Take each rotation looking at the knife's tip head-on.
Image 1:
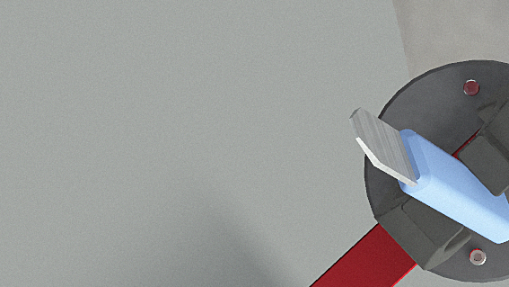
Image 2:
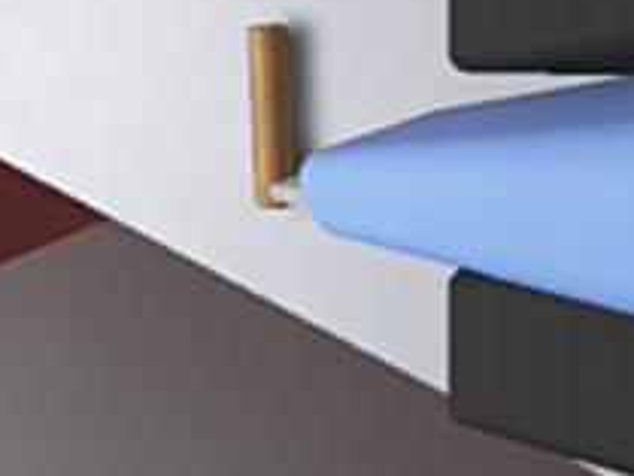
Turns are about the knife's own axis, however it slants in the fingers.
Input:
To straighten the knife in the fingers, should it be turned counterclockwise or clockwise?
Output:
Counterclockwise
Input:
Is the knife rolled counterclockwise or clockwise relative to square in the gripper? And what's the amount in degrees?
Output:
Clockwise, 20°
